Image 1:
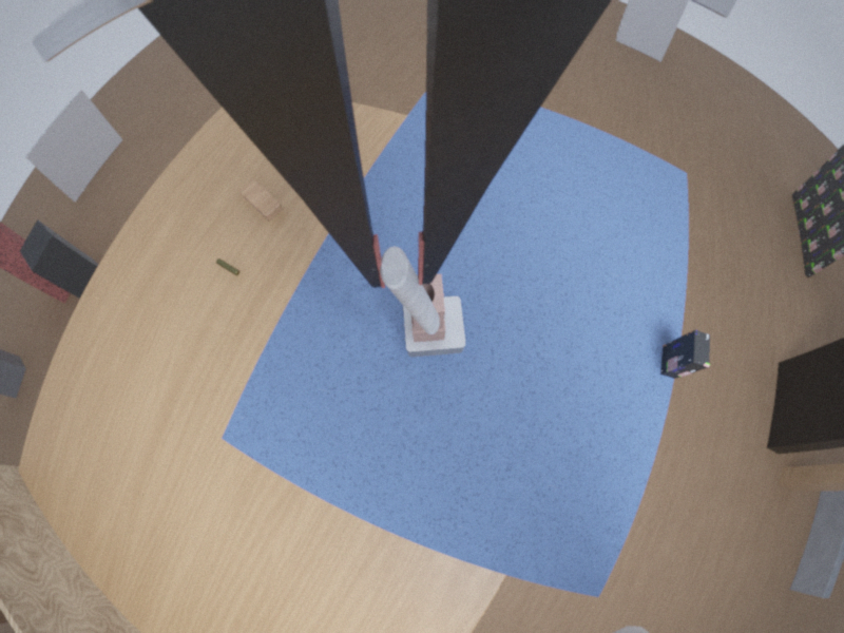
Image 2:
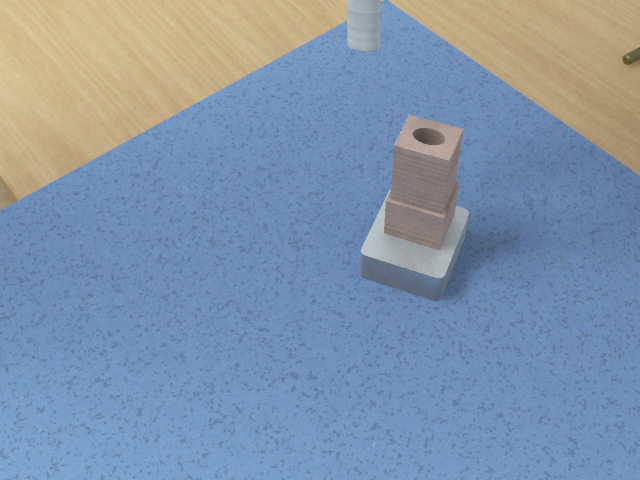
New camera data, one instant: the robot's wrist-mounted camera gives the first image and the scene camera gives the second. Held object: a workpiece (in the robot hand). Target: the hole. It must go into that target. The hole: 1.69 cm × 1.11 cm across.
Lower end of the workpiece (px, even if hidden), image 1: (430, 321)
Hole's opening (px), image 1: (427, 293)
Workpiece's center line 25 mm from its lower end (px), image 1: (423, 310)
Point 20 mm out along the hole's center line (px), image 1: (426, 281)
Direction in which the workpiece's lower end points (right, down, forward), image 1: [0.19, 0.23, 0.95]
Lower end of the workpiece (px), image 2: (363, 47)
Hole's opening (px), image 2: (429, 136)
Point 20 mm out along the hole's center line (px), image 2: (432, 107)
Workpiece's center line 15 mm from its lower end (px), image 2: (363, 18)
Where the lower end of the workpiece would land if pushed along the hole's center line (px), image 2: (362, 117)
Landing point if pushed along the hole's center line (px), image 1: (430, 342)
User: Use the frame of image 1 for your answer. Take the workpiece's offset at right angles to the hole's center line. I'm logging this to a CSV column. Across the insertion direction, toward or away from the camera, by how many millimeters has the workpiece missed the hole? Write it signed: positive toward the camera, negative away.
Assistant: 35.9
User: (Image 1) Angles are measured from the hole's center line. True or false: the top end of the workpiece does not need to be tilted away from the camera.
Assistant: False
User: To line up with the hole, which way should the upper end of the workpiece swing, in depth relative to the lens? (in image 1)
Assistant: Away from the lens
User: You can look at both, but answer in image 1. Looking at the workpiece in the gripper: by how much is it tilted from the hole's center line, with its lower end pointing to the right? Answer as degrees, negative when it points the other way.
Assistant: 9
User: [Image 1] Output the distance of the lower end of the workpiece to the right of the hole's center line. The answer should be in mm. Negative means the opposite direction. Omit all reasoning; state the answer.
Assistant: 2.2
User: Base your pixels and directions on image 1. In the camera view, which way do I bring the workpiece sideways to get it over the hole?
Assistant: To the left
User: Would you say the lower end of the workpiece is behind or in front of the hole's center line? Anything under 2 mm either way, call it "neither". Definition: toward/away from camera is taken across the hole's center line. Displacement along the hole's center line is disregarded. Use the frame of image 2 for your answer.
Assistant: Behind
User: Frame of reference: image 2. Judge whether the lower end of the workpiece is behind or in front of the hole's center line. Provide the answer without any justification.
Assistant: Behind
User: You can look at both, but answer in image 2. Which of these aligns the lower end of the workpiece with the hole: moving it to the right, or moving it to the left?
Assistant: Right
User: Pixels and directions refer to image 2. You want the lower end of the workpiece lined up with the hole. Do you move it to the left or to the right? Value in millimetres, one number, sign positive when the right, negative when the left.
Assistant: 34.3
